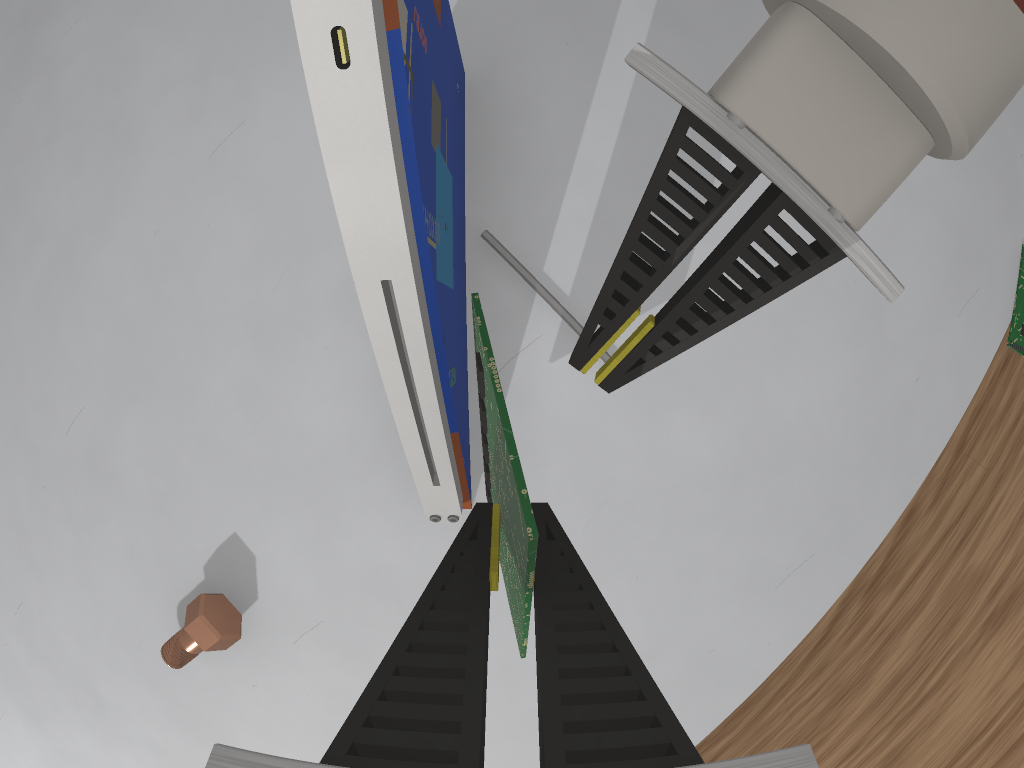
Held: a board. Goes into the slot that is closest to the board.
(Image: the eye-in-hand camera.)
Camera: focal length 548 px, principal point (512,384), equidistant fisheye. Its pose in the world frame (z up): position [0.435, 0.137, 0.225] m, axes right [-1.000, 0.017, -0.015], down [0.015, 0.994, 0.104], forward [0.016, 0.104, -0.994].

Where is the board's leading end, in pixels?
(482,416)
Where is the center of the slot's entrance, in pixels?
(415,405)
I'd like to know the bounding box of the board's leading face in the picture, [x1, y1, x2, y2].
[471, 299, 490, 491]
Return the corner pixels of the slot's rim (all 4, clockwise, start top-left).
(381,284), (392,284), (439,483), (432,483)
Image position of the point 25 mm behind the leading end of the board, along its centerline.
(498,490)
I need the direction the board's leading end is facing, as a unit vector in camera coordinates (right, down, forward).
[-0.20, -0.74, 0.64]
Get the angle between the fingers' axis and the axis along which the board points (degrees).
27.4
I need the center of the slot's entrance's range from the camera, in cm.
16.0 cm
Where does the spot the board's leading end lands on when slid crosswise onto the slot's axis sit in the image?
(415,411)
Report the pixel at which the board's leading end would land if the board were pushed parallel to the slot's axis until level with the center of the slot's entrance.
(482,410)
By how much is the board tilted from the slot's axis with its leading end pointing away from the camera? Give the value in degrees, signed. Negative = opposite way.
2.0
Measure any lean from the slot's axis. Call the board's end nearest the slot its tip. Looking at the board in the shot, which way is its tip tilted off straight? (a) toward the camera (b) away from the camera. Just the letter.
b
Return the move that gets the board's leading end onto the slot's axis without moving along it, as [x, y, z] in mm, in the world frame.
[19.4, -1.9, 1.8]
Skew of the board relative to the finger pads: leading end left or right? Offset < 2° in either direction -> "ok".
left
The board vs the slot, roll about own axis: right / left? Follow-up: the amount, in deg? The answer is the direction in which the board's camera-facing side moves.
1.3° right
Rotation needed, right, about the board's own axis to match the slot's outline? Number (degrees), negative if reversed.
-1.3
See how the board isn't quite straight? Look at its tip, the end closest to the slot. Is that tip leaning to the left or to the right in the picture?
Left
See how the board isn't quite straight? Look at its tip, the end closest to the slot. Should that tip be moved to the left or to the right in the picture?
Right
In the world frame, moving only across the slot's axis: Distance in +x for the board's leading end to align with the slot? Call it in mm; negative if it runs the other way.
19.4
